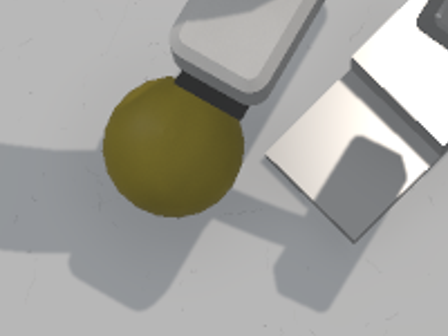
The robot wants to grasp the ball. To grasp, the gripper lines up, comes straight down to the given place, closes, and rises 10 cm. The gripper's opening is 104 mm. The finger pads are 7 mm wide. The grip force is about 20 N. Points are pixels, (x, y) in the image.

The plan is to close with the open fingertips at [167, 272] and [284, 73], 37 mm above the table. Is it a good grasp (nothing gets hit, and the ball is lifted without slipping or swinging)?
No
